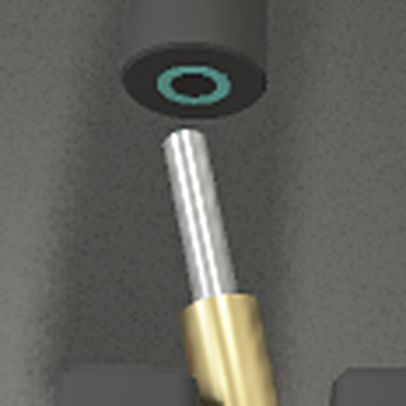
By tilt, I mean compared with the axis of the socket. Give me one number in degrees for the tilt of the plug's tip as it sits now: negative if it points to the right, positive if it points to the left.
+13°
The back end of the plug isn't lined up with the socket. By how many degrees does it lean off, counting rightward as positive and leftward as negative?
+13°
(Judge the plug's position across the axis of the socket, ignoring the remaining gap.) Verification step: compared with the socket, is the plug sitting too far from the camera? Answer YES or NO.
NO
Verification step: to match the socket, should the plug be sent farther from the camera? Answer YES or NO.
YES
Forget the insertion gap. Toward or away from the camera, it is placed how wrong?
Too much toward the camera
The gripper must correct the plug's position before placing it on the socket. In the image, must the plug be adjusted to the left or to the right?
To the right
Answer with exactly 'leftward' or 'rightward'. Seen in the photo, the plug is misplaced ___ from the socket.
leftward
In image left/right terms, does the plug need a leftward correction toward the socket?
No
